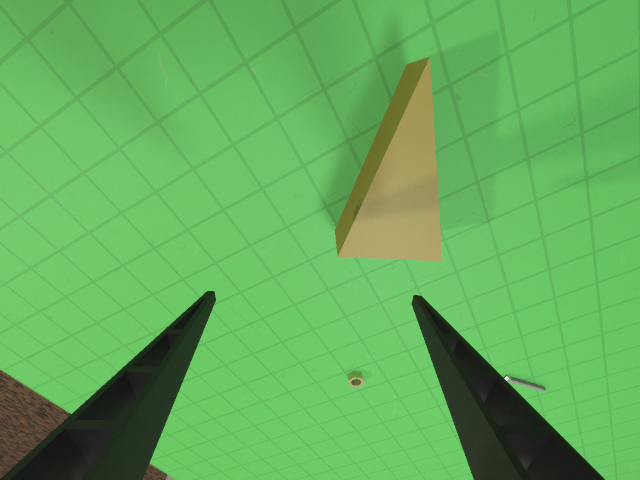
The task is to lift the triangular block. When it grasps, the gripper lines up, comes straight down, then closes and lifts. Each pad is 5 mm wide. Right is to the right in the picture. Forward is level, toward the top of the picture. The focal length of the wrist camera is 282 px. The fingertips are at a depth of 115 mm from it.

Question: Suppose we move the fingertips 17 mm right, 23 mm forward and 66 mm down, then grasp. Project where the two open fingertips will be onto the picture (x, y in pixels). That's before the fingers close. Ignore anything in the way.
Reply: (275, 189) and (414, 193)

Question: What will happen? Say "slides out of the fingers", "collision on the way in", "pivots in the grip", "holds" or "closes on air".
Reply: collision on the way in

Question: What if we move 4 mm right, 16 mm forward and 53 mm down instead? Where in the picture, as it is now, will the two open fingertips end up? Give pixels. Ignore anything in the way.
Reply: (248, 210) and (395, 214)

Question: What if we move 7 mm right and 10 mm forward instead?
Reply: (228, 275) and (434, 279)

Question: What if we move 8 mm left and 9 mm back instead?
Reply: (199, 312) and (390, 315)

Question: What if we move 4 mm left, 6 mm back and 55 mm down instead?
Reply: (240, 243) and (376, 246)
